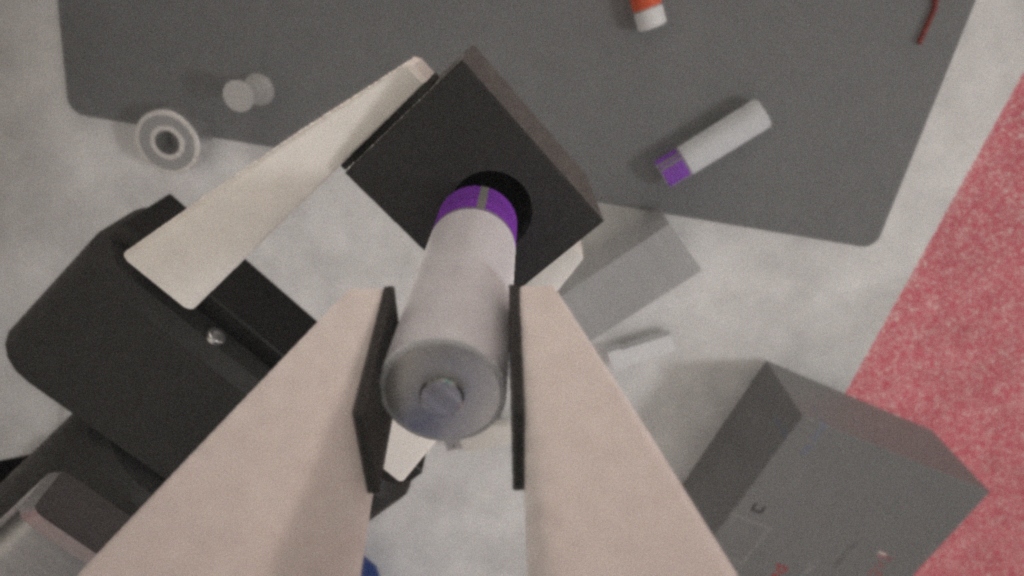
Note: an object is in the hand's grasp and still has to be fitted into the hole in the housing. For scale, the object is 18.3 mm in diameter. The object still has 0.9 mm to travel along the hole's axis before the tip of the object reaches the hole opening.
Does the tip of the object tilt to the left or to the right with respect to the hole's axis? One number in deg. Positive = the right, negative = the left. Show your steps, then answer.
Tip at (477, 223)
50 mm back along its center line: (453, 337)
If it were straight, that would be at (461, 326)
The difference has a component of 6.5 px to the left
At about 6.21 px/mm, that's 6.5 / 6.21 = 1.0 mm
Its rear end leans asin(1.0 / 50) = 1° that way, so its tip points to the right
Answer: +1

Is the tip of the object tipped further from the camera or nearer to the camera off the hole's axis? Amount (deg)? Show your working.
Tip at (477, 223)
50 mm back along its center line: (453, 337)
If it were straight, that would be at (461, 326)
The difference has a component of 12.2 px further from the camera
At about 5.42 px/mm, that's 12.2 / 5.42 = 2.3 mm
Its rear end leans asin(2.3 / 50) = 3° that way, so its tip points nearer to the camera
Answer: 3 deg nearer

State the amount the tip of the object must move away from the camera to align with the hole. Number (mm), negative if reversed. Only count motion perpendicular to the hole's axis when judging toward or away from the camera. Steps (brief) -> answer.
Tip at (477, 223), hole at (490, 211)
Gap along the axis ≈ 0.9 mm
Pushed straight in, it lands at (477, 221)
Its miss has a component of 12.0 px further from the camera
Scale that way ≈ 4.13 px/mm
Offset = 12.0 / 4.13 = 2.9 mm
Answer: -2.9

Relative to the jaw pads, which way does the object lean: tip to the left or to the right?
Right
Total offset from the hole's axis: 4.0 mm
